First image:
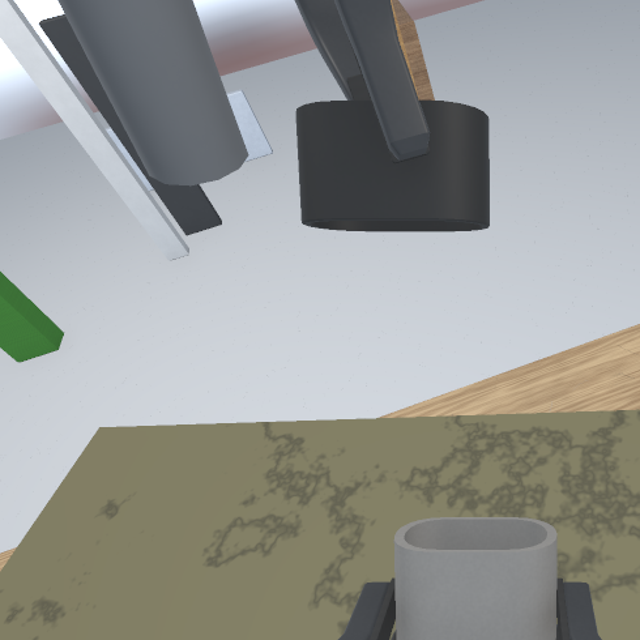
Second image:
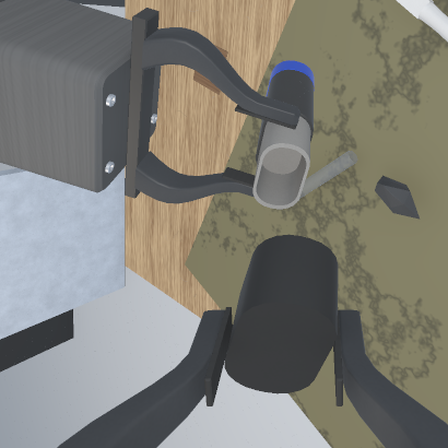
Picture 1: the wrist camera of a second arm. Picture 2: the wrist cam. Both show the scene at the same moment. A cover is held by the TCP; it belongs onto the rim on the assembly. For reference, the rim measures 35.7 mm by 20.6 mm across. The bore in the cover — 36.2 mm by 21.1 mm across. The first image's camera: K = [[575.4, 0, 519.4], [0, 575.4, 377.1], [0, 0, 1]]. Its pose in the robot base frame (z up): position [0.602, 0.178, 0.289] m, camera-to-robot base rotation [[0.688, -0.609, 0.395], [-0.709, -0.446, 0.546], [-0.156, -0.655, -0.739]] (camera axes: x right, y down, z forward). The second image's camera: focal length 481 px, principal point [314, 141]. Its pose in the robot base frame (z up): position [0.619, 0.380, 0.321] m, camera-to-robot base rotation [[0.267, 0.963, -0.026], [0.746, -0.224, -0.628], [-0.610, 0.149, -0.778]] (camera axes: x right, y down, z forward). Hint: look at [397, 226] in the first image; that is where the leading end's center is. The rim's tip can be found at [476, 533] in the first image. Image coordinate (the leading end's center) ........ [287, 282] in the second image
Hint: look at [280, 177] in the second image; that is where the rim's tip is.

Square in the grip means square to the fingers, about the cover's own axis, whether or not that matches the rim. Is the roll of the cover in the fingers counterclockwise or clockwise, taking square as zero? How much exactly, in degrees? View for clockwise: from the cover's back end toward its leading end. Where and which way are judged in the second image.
Clockwise, 17°
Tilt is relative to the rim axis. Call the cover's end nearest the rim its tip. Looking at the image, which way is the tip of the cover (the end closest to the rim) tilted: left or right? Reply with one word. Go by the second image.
right
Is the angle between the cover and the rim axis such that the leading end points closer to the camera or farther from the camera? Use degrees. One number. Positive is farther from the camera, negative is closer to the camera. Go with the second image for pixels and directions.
0
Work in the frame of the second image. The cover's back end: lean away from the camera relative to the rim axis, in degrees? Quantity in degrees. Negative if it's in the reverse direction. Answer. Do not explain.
0
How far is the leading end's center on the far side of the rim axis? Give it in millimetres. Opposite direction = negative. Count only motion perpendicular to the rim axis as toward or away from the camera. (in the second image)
-15.9
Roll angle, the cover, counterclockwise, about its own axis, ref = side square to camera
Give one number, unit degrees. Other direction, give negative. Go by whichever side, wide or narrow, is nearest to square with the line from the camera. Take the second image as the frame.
-10
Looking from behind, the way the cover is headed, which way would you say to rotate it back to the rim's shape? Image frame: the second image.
Counterclockwise.
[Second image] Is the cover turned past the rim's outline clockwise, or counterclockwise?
clockwise
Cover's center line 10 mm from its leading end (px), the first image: [396, 177]
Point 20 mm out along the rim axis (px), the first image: [475, 444]
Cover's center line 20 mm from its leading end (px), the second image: [279, 345]
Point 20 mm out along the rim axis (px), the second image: [277, 210]
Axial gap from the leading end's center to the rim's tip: 67.0 mm
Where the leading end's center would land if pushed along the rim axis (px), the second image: [295, 148]
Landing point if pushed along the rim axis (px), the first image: [404, 529]
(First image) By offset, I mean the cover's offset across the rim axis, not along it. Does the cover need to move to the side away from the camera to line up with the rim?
No
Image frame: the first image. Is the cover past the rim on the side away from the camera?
Yes
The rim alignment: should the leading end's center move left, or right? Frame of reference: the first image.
Right
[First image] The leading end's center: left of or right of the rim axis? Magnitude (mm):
Left, 15.9 mm
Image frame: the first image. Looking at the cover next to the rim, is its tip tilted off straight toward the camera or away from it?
Its tip is tilted off away from the camera.
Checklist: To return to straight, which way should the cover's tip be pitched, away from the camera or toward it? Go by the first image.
The tip should be pitched 3° toward the camera.
